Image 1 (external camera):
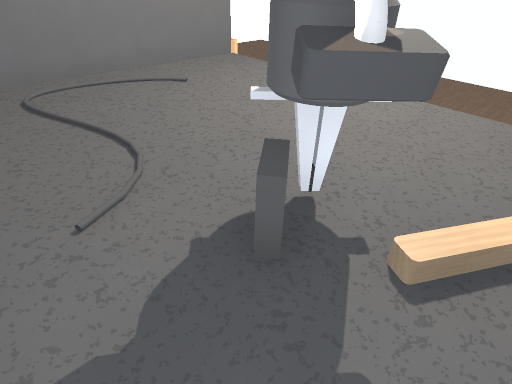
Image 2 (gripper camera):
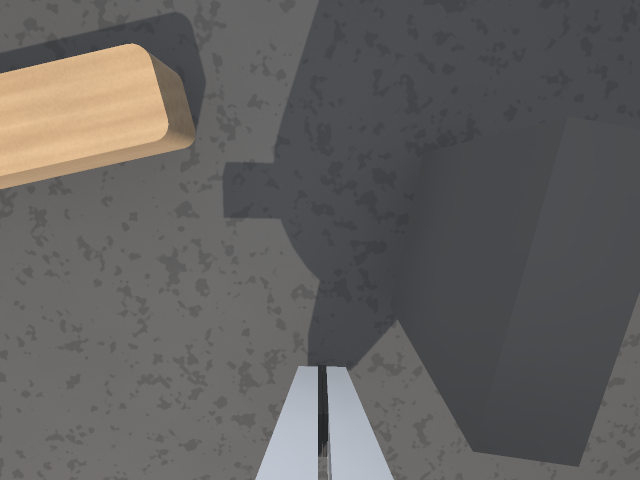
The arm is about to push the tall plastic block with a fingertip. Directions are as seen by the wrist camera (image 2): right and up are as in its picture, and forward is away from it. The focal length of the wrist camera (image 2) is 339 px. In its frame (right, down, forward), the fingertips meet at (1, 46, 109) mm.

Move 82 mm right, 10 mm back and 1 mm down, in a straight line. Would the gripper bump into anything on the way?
No
